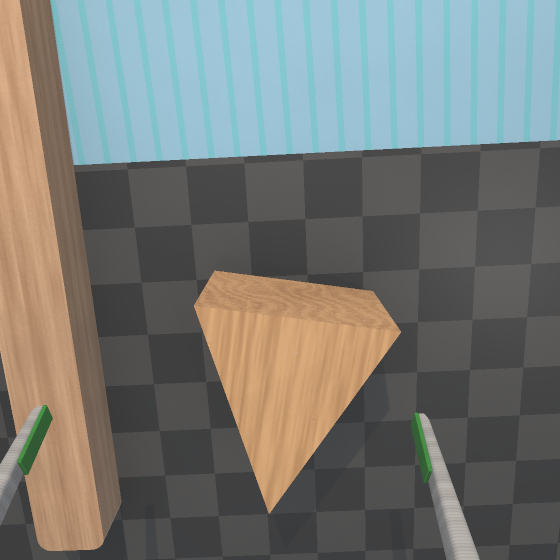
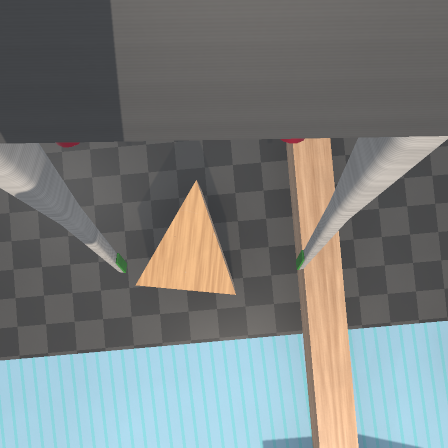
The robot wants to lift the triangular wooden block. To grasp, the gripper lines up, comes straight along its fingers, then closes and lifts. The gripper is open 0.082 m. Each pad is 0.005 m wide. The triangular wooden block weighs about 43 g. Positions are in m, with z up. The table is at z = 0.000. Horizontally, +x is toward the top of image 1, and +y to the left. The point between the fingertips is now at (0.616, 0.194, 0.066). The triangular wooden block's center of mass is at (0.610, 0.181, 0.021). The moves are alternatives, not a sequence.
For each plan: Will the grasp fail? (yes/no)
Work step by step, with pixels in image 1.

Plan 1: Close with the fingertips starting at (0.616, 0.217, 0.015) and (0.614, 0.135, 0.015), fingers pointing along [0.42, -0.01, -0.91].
Open fingertips: (175, 335) and (424, 340)
Their height above the table: 0.015 m
Way in: clear.
The fingers overlap it by 0.031 m from their tips.
Width at the pads: 0.043 m
Once gripped, the pads press on it about 25° from head-on.
Weight: about 43 g
Center of mass: (286, 358)
The pads can hold that.
Answer: no

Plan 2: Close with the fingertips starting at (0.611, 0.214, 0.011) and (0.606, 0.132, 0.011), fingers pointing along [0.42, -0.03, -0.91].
Open fingertips: (189, 344) and (430, 358)
Their height above the table: 0.011 m
Way in: clear.
The fingers overlap it by 0.035 m from their tips.
Width at the pads: 0.038 m
Once gripped, the pads press on it about 25° from head-on.
Weight: about 43 g
Center of mass: (286, 358)
The pads can hold that.
Answer: no

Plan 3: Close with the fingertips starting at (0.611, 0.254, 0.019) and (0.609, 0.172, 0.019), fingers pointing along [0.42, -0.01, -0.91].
Open fingertips: (59, 353) and (313, 359)
Their height above the table: 0.019 m
Way in: a finger hits the triangular wooden block at (317, 432).
Answer: yes
